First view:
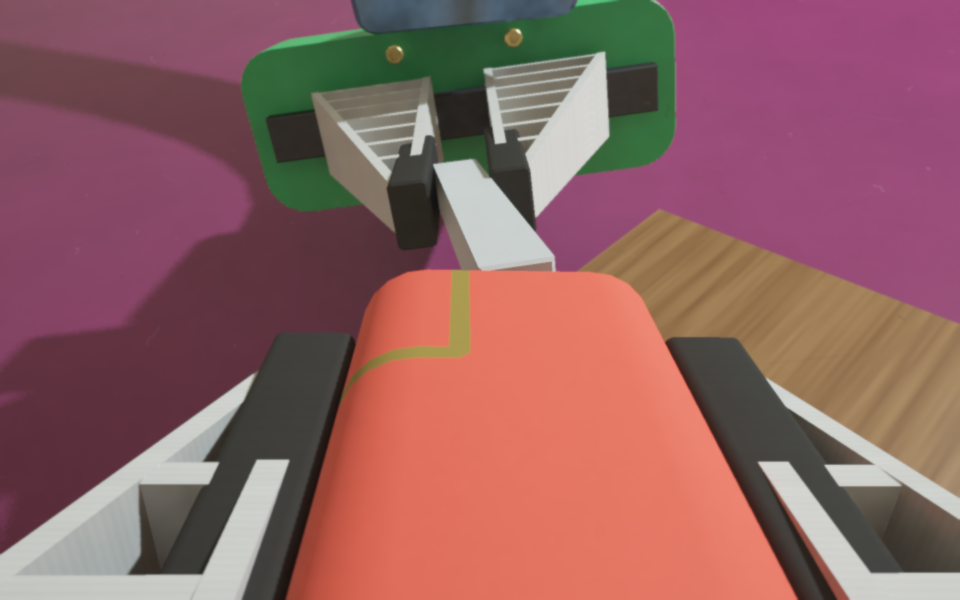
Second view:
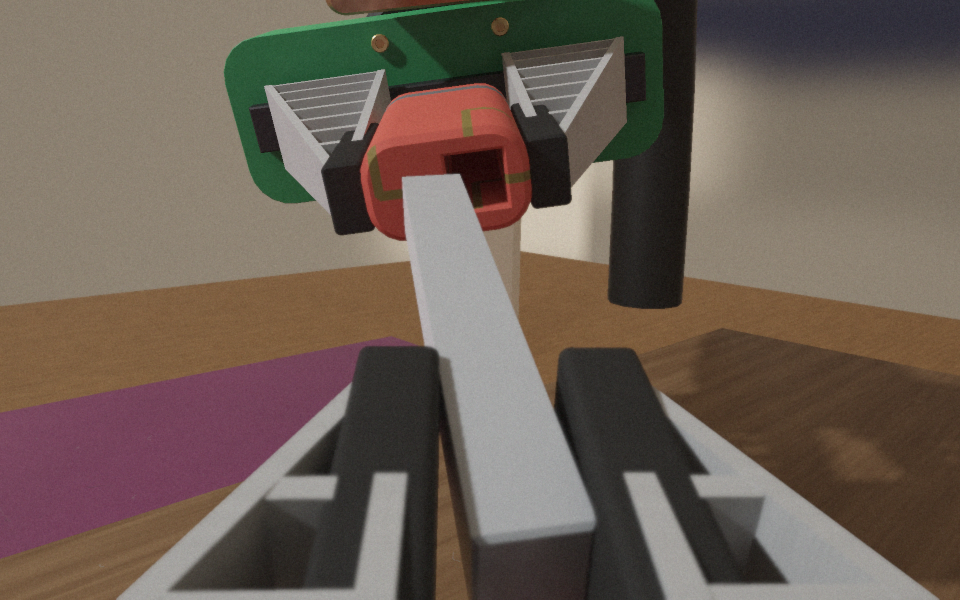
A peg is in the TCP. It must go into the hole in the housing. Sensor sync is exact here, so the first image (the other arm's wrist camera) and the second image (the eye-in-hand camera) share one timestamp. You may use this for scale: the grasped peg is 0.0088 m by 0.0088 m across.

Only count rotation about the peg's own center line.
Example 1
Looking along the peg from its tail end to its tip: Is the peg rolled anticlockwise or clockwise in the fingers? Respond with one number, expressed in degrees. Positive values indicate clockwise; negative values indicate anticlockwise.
-2
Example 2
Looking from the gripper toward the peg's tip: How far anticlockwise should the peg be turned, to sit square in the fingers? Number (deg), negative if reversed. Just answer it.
-2
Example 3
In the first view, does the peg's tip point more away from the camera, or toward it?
Toward
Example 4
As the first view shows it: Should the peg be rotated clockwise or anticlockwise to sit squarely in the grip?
Anticlockwise
